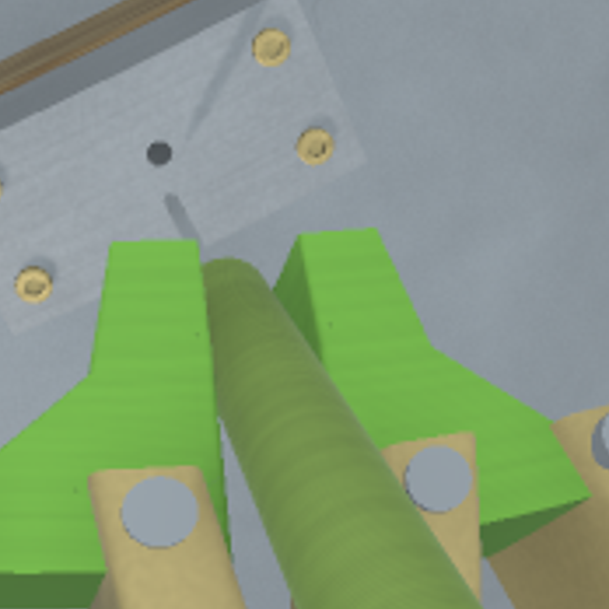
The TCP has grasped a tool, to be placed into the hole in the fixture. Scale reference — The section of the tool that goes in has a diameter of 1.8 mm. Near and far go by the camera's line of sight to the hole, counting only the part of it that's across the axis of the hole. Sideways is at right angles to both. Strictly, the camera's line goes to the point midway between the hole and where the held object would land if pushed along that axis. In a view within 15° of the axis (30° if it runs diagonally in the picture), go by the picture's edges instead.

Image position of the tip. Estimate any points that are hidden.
(167, 194)
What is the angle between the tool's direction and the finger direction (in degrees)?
38°
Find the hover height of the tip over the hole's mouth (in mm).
4.4 mm
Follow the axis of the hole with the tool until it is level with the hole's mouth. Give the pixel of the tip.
(162, 183)
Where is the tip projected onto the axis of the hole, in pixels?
(165, 162)
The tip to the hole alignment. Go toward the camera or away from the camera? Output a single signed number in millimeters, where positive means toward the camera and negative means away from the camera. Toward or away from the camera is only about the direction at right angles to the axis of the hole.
3.5
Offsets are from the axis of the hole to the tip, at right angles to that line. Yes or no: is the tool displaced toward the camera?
No
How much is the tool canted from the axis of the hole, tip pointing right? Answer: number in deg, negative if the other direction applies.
0
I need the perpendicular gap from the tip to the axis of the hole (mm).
3.8 mm
